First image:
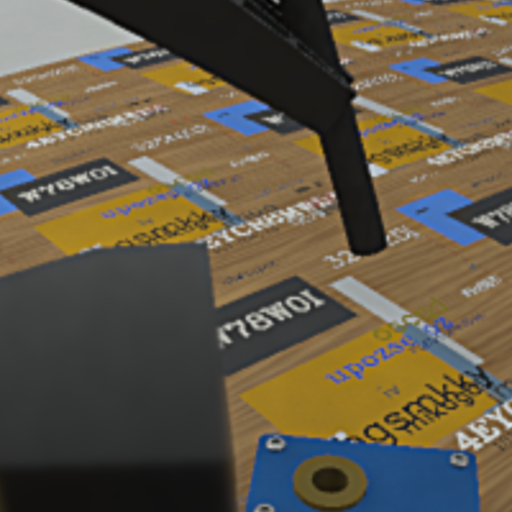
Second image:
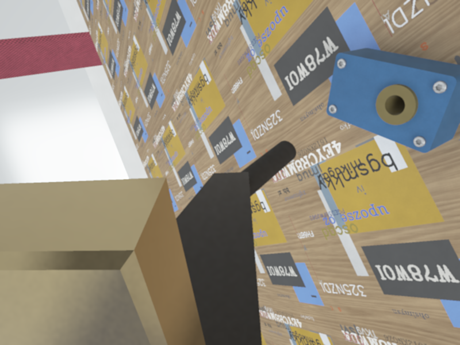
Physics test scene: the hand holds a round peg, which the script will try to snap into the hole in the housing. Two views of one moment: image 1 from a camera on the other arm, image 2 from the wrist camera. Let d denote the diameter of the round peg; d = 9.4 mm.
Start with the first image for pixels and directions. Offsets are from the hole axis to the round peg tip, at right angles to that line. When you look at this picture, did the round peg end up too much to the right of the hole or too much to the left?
right
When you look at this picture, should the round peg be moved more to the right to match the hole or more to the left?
left
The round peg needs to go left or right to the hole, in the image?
Left
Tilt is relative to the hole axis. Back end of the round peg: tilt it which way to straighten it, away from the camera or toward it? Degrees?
Toward the camera, 2°
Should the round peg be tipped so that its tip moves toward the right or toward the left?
Its tip should move toward the left.
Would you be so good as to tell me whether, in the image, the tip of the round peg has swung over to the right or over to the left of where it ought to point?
It has swung 17° over to the right.
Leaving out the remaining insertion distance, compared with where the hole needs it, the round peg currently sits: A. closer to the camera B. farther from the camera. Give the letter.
B
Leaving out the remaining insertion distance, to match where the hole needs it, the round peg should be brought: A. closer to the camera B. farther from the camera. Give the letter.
A
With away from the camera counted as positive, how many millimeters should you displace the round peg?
-6.9 mm
